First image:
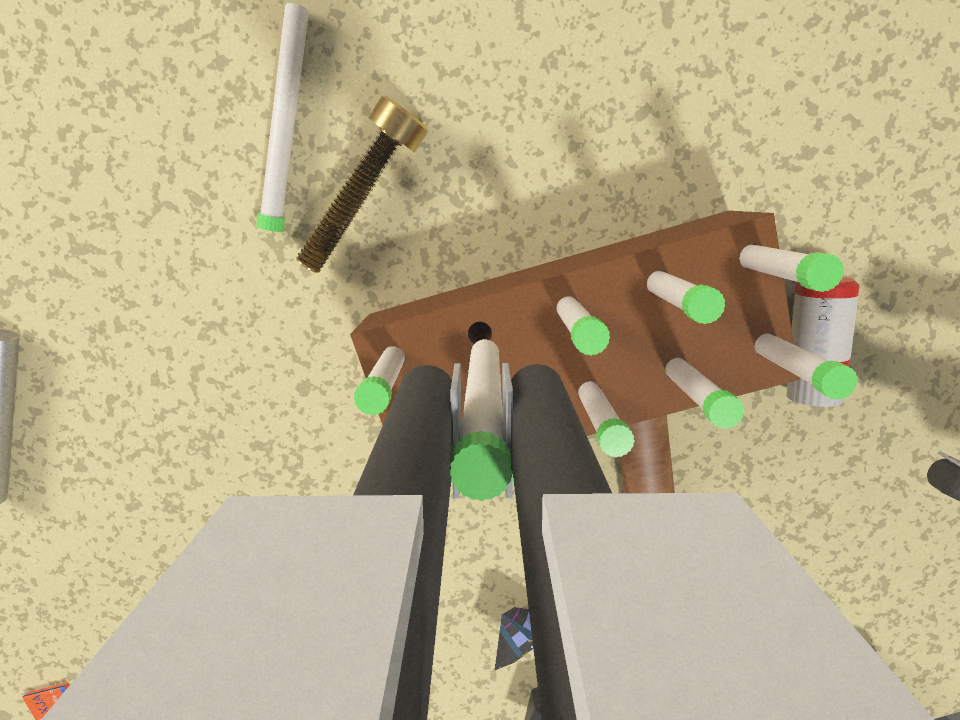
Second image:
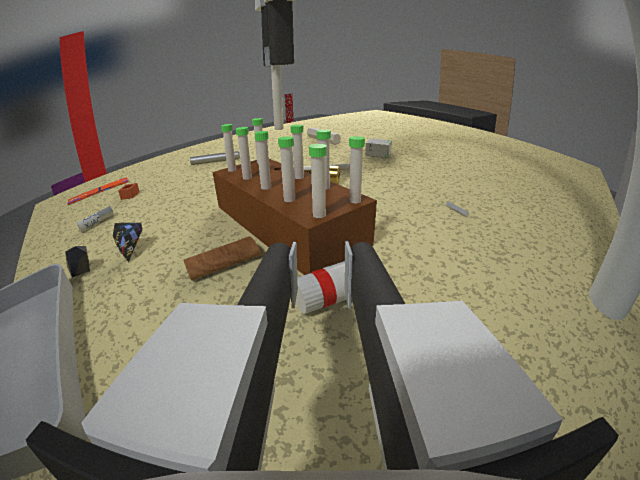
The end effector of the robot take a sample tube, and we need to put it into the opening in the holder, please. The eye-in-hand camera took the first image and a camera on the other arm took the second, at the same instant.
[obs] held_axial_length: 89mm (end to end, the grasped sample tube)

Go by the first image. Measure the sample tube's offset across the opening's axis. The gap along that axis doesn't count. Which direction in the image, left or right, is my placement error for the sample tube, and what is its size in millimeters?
Right, 1.6 mm
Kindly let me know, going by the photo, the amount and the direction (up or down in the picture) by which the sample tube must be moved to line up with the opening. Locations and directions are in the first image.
Down, 3.2 mm
